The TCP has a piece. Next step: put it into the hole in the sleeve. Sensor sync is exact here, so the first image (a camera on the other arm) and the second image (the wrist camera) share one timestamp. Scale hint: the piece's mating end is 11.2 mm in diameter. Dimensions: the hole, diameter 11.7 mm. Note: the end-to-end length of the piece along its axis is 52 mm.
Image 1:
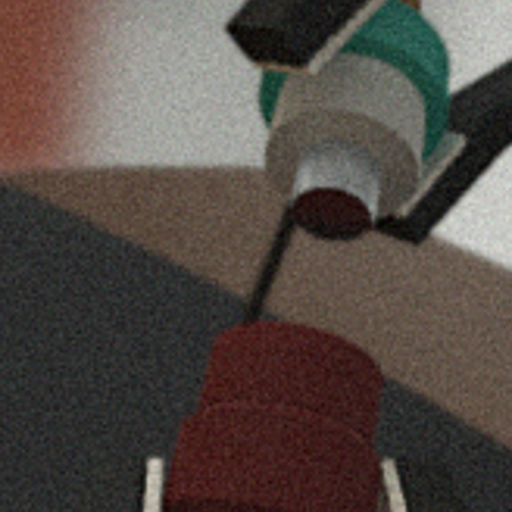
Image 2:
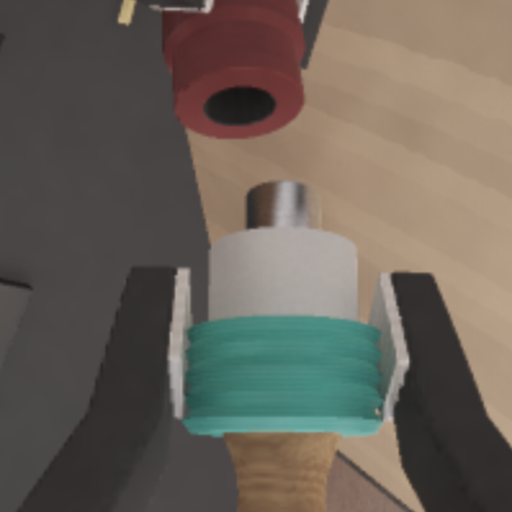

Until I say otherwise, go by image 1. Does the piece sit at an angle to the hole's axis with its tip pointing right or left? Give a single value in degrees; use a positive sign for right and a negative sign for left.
-0.6

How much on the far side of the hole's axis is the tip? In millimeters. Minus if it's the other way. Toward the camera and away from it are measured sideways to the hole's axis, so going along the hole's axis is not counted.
-6

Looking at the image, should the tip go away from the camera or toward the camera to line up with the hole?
Away

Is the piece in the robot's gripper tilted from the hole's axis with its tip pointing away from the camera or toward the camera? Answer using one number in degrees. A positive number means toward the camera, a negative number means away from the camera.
+6.0
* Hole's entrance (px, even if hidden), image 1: x=298, y=363
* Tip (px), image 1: x=331, y=215
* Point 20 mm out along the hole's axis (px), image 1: x=323, y=234
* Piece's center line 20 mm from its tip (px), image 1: x=350, y=117
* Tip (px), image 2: x=283, y=195
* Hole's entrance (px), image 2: x=239, y=107
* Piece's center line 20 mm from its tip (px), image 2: x=283, y=326
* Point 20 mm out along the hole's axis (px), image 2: x=250, y=215
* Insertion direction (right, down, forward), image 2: [-0.07, -0.97, 0.25]
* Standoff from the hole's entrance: 19 mm
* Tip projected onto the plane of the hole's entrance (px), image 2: x=270, y=91
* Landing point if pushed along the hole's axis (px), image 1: x=307, y=342

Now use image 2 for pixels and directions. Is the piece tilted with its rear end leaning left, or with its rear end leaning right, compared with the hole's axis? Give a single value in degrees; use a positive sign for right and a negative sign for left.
-5.5

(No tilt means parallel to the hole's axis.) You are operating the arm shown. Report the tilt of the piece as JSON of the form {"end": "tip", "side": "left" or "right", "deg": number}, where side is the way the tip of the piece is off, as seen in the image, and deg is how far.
{"end": "tip", "side": "right", "deg": 5.5}
